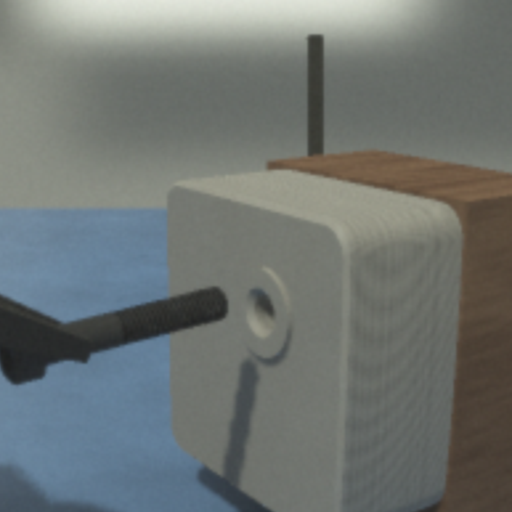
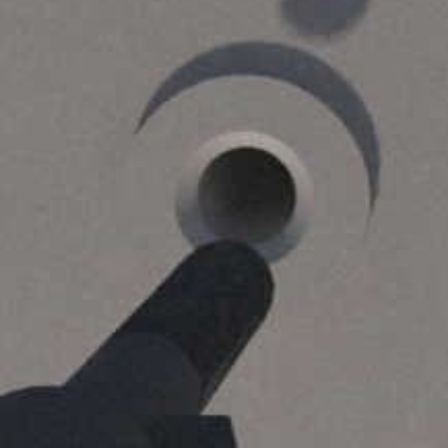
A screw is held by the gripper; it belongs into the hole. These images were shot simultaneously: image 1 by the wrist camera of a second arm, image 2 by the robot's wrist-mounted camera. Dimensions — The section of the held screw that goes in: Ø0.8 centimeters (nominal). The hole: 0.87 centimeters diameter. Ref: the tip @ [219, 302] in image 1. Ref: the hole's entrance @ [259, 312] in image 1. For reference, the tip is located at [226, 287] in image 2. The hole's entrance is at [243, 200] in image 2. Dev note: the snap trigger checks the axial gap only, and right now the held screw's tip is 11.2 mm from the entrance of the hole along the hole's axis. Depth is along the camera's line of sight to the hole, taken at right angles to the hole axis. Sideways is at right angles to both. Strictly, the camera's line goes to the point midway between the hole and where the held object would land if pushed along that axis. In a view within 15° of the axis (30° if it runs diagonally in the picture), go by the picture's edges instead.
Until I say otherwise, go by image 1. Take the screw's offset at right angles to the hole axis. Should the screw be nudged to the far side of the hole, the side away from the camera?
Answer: Yes
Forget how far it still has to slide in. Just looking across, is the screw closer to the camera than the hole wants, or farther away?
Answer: closer
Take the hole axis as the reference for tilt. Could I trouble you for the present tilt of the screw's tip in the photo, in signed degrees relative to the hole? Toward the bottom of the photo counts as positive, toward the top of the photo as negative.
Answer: -3°
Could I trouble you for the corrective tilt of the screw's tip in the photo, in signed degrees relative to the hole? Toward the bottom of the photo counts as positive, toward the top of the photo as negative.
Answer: +3°
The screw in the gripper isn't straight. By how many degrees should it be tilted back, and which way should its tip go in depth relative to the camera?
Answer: 2°, tip toward the camera
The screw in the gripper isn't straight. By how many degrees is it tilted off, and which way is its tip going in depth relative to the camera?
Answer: 2°, tip away from the camera
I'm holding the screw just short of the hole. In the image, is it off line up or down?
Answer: up
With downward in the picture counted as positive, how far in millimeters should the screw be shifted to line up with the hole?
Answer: +4.1 mm
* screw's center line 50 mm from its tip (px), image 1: [18, 353]
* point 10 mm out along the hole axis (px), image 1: [224, 320]
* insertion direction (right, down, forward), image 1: [0.87, -0.12, 0.47]
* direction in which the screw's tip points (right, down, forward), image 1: [0.85, -0.17, 0.50]
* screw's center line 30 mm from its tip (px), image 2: [130, 405]
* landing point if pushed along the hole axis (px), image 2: [246, 250]
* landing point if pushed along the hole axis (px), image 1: [259, 294]
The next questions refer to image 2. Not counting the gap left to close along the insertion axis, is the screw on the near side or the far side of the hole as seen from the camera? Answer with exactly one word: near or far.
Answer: far
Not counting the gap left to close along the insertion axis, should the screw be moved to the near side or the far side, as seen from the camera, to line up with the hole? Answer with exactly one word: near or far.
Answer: near
